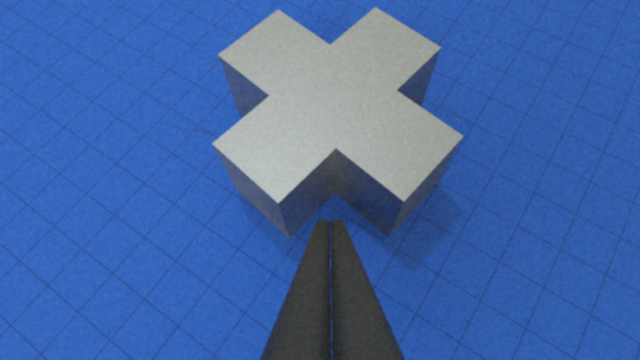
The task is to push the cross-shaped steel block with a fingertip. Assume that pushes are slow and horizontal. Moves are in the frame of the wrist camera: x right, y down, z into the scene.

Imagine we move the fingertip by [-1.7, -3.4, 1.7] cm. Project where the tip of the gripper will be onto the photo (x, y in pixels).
[279, 133]

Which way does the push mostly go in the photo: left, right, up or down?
up

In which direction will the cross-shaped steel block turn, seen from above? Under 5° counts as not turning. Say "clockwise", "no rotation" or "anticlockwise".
clockwise

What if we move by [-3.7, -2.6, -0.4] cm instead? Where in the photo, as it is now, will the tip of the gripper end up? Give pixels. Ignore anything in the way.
[207, 150]

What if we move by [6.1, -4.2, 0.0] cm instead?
[525, 100]

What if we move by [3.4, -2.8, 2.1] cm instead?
[421, 149]
